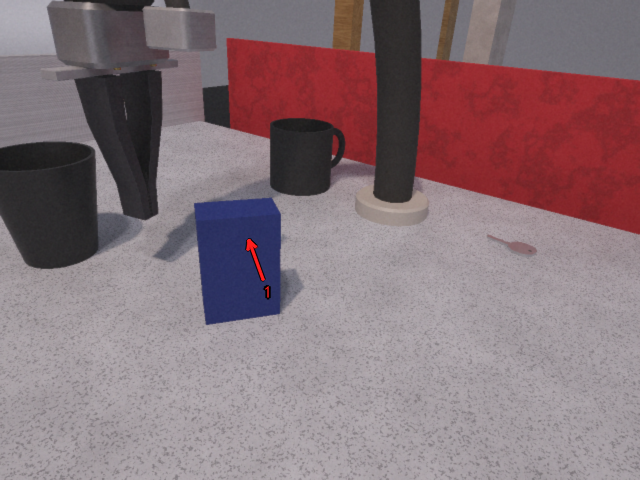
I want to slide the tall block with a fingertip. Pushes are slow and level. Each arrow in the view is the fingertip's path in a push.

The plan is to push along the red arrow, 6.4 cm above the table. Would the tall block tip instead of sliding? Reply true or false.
true
